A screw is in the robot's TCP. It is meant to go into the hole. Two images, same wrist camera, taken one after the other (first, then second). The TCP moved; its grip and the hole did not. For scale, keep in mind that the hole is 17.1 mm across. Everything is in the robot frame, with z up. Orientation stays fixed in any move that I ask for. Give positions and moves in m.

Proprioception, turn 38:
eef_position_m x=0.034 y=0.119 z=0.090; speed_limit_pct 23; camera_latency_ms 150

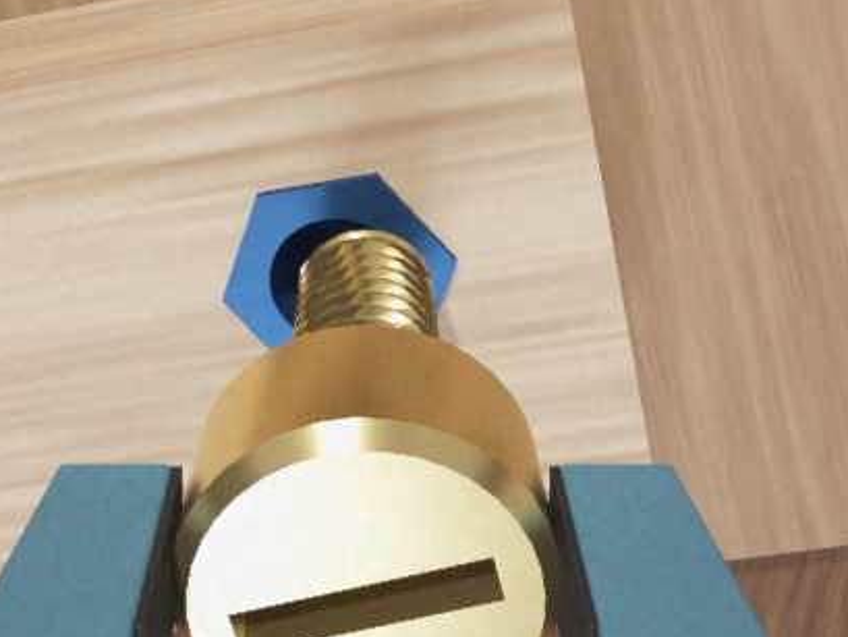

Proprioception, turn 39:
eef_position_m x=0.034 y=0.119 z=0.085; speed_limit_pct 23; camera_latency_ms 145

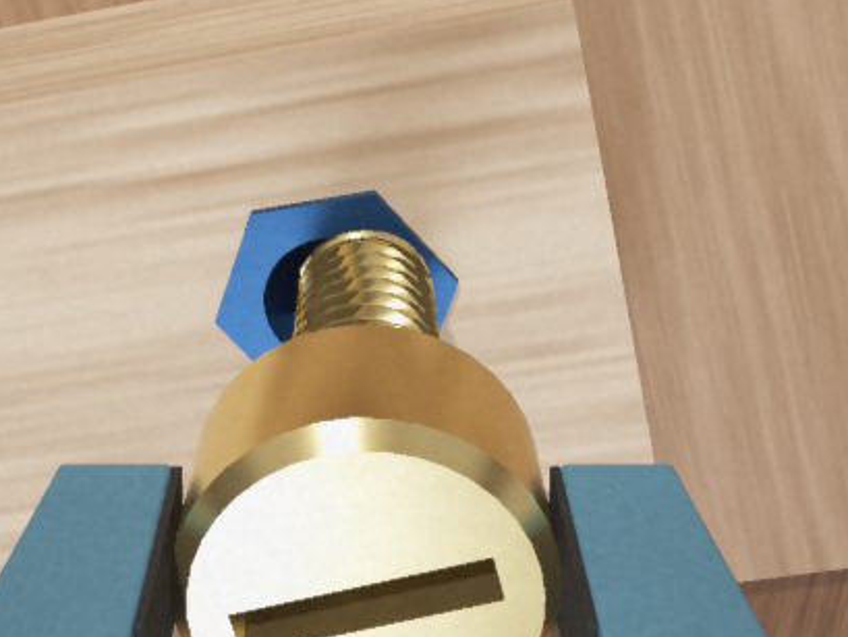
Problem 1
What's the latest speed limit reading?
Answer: 23%
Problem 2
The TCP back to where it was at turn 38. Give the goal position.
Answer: x=0.034 y=0.119 z=0.090
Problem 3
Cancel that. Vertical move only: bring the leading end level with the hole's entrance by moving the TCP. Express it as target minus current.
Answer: x=0.000 y=0.000 z=-0.002
